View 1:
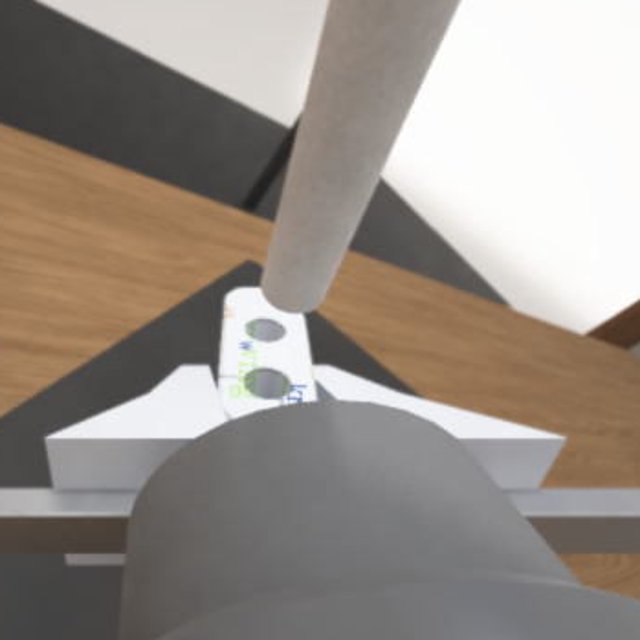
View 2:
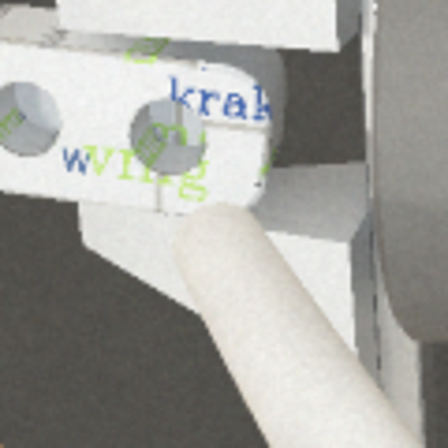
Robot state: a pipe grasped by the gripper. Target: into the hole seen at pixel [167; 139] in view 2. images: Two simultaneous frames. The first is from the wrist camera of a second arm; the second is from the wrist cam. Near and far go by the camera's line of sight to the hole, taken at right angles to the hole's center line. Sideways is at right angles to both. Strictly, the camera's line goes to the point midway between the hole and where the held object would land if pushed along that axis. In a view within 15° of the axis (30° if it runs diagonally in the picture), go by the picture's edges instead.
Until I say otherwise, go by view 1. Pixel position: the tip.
[292, 287]
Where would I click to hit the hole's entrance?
[267, 382]
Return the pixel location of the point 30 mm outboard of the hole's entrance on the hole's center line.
[287, 257]
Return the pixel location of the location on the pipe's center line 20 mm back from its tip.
[328, 183]
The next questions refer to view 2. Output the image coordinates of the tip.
[218, 246]
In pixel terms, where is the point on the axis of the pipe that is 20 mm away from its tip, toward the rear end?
[268, 328]
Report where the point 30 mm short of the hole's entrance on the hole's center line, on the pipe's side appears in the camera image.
[112, 227]
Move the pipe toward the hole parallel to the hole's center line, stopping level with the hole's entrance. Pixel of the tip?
[256, 151]
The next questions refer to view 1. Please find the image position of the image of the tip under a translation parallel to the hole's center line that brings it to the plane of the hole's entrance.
[268, 421]
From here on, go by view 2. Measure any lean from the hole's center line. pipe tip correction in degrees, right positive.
19.2
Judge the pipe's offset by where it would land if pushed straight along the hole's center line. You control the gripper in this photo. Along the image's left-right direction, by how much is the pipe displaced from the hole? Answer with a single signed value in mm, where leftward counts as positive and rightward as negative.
-10.8 mm
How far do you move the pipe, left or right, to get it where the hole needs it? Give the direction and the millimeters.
10.8 mm left
